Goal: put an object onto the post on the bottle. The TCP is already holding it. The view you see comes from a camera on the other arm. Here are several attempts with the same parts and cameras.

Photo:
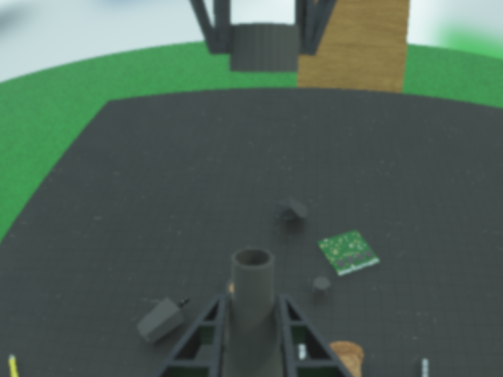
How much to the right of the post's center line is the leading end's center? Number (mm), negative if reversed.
3.2

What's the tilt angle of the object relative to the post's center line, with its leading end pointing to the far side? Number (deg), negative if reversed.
0

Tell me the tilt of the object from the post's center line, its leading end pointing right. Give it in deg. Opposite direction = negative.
0

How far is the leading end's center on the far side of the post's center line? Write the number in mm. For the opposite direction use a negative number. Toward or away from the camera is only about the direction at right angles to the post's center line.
-3.3

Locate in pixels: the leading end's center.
(264, 71)

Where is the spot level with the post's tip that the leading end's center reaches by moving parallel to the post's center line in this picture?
(261, 262)

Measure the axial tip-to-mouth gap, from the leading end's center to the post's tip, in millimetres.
62.9 mm

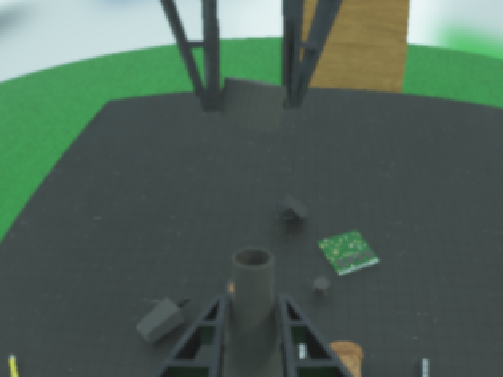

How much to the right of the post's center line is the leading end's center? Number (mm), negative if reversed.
-1.6

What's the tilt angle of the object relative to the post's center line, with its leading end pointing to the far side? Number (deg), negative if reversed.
-1

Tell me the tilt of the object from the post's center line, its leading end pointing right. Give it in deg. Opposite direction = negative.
-10

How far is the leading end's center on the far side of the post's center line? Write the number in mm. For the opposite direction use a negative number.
5.4

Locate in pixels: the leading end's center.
(247, 123)

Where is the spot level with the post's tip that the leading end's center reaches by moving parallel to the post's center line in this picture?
(248, 249)

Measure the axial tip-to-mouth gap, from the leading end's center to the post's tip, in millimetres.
45.5 mm

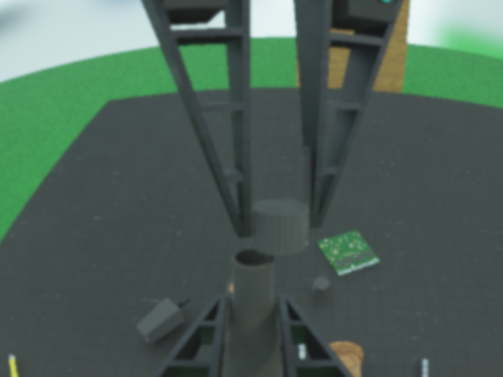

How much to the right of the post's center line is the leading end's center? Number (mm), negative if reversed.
9.2

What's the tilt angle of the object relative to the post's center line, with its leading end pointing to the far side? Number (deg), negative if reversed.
-5

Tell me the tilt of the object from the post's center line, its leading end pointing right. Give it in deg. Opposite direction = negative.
1

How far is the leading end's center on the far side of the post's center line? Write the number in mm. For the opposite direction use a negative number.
2.8

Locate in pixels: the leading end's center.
(279, 244)

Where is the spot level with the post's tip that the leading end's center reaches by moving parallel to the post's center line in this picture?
(279, 253)

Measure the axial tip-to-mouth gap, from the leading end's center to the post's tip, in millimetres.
3.8 mm

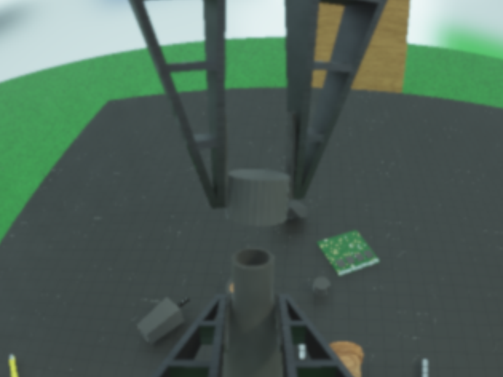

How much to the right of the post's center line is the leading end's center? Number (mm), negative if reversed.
1.2

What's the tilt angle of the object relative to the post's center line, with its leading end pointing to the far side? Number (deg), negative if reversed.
-7

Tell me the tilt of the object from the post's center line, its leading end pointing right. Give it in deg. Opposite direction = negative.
-3

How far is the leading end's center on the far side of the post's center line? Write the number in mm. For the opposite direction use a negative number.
-3.7

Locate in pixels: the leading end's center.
(256, 216)

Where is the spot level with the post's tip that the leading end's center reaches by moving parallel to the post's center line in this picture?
(256, 262)

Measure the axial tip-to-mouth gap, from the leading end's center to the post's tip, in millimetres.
17.0 mm

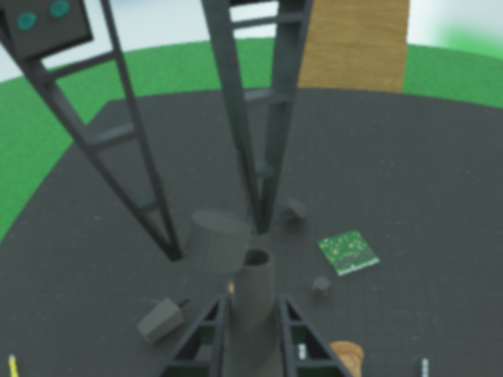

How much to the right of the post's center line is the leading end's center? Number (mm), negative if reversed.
-13.1

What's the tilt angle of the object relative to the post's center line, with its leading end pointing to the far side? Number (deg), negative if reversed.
-3

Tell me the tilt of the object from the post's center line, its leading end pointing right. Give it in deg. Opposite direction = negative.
-13

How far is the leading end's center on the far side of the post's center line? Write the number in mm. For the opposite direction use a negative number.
-6.9

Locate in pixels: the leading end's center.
(214, 258)

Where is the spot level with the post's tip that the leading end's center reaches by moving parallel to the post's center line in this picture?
(214, 268)

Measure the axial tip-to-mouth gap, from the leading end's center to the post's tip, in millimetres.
3.7 mm

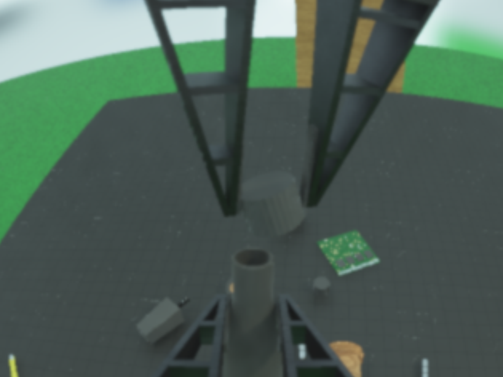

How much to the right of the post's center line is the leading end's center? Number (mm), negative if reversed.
8.0

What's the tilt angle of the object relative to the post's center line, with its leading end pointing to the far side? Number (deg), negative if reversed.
7

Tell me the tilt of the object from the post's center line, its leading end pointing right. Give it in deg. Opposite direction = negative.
17

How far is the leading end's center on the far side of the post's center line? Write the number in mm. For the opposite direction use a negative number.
1.4

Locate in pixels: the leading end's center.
(276, 220)

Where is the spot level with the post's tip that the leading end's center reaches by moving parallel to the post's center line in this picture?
(275, 255)

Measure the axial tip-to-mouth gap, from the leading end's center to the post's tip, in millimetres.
13.5 mm

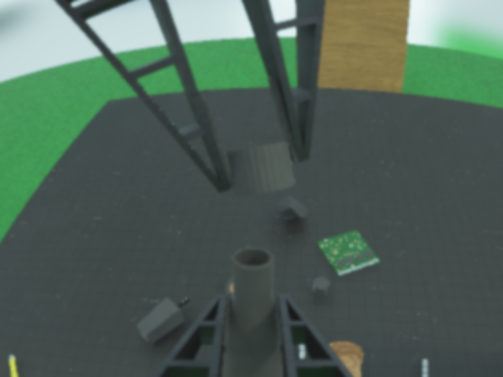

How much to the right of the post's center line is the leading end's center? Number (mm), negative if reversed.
3.9

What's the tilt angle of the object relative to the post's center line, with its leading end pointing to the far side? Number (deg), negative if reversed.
-14

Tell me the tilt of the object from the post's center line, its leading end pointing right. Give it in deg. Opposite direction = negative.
11

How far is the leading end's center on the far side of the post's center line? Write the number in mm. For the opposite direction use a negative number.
-1.0

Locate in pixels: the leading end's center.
(265, 189)

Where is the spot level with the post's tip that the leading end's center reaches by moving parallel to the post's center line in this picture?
(263, 258)

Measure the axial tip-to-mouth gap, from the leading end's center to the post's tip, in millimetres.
25.4 mm

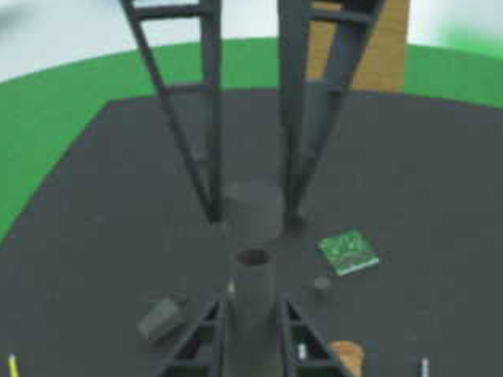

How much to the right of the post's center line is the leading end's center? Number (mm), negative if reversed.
0.0

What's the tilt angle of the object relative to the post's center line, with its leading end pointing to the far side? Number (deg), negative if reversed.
0

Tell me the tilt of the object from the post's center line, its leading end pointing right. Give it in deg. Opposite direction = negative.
0

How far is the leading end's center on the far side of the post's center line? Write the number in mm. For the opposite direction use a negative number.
0.0

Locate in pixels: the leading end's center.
(252, 229)

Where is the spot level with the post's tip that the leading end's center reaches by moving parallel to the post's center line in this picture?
(252, 257)

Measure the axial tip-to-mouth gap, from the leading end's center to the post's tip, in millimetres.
10.7 mm
